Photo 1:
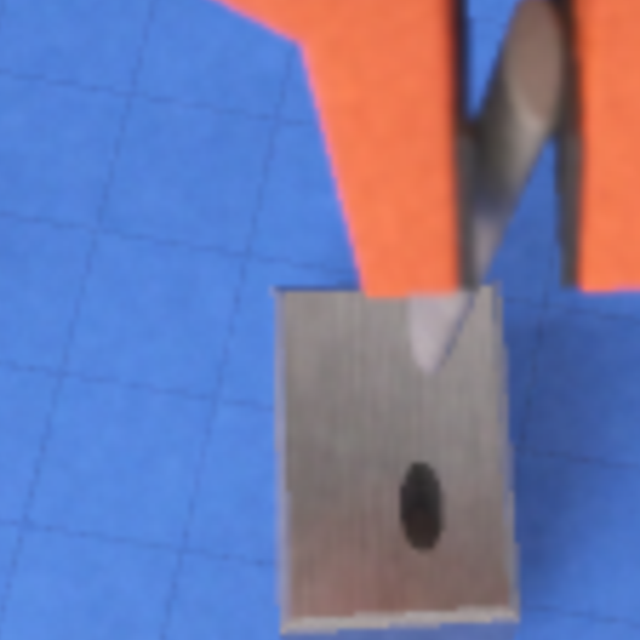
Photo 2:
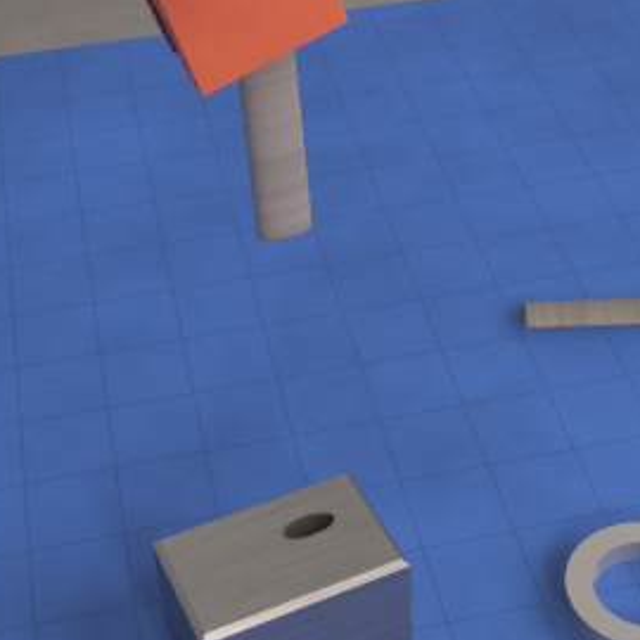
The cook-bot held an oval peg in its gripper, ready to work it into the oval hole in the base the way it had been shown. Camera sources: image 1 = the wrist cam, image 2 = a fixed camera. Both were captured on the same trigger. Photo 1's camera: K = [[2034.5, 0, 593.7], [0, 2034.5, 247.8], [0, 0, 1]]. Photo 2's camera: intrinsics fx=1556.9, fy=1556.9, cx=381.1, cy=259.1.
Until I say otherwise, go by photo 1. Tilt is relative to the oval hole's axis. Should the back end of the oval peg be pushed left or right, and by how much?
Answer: Left, 6.2°

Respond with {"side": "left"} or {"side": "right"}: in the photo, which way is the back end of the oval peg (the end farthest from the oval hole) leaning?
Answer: {"side": "right"}
